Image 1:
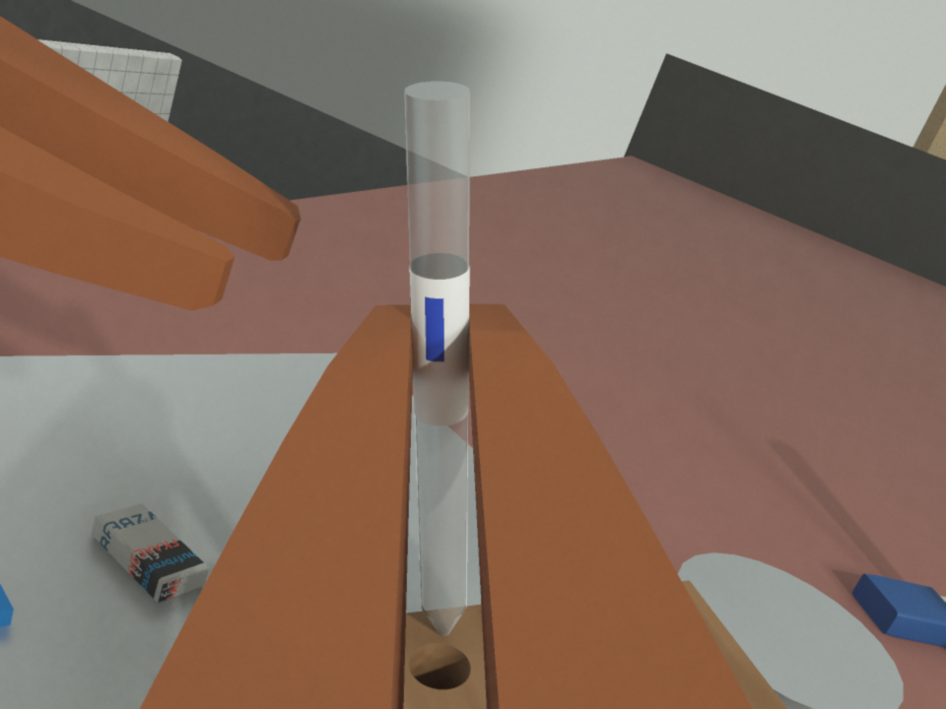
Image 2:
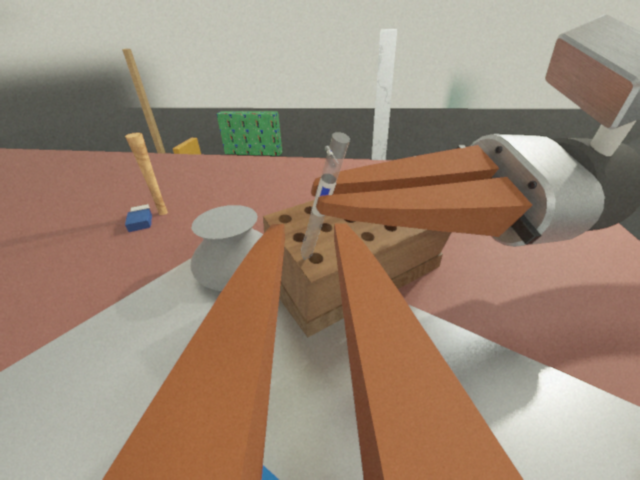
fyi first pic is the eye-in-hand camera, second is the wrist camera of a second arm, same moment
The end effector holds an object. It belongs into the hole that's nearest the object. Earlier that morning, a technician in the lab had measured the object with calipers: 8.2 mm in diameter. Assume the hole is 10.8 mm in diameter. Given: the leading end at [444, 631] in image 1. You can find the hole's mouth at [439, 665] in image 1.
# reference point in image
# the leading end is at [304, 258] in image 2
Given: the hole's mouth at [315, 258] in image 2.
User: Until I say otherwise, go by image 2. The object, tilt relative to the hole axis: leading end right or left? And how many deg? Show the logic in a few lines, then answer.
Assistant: Leading end at [304, 258]
50 mm back along its center line: [319, 209]
If it were straight, that would be at [308, 202]
The difference has a component of 11.8 px right
At about 1.73 px/mm, that's 11.8 / 1.73 = 6.8 mm
Its rear end leans asin(6.8 / 50) = 8° that way, so its leading end points left
So: left, 8°
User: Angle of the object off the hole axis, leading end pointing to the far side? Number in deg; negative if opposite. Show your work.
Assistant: If it were straight, the object would be seen about 41° from end-on
It's seen about 36° from end-on
Its rear end leans 41 - 36 = 5° to the near side, so its leading end points to the far side
So: 5
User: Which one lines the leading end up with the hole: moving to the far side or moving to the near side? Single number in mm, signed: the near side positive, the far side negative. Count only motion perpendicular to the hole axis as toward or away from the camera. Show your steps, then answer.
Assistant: Image 2: leading end at [304, 258], hole at [315, 258]
Image 1: leading end at [444, 631], hole at [439, 665]
Let g be the gap along the axis, d the offset away from image 2's camera, and s the offset to the right in image 2
s ≈ -7.8 mm
In image 2 it looks -1.3 mm out along the axis: 0.66 g + 0.75 d + 0.02 s = -1.3
In image 1 it looks -0.2 mm across the axis (right is positive): 0.98 d - 0.19 s = -0.2
Solving: g = 0.2 mm, d = -1.7 mm
So: -1.7
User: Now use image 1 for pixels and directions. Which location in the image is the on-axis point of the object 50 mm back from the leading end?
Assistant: [441, 402]
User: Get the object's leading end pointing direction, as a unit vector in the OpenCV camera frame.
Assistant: [-0.01, 0.85, 0.53]
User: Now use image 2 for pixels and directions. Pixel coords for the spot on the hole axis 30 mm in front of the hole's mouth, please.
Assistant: [319, 227]
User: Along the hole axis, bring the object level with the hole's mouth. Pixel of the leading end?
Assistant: [304, 259]
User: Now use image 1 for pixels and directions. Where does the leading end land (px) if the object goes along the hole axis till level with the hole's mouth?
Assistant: [443, 633]
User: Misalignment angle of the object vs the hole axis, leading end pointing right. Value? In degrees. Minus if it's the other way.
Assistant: 7
